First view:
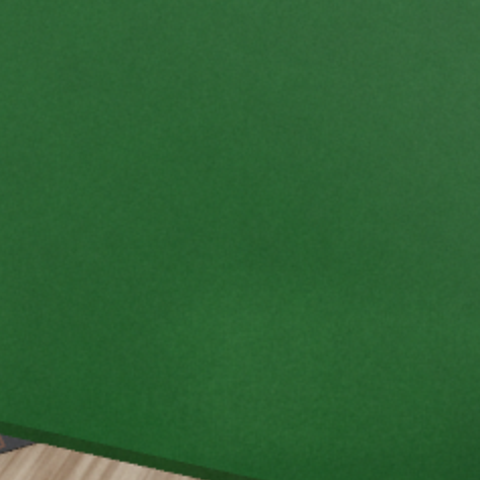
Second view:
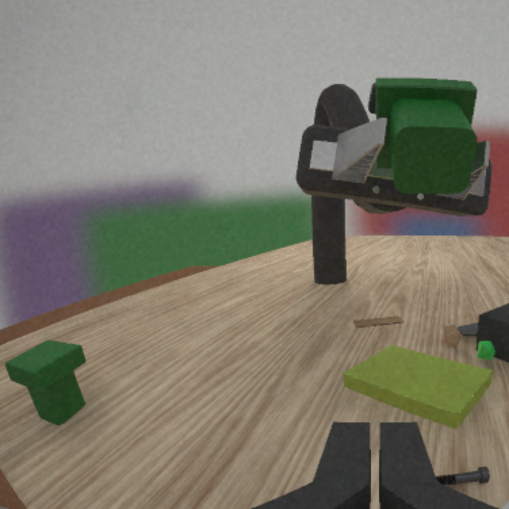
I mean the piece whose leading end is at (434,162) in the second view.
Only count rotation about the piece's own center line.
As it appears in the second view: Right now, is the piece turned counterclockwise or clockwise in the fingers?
counterclockwise
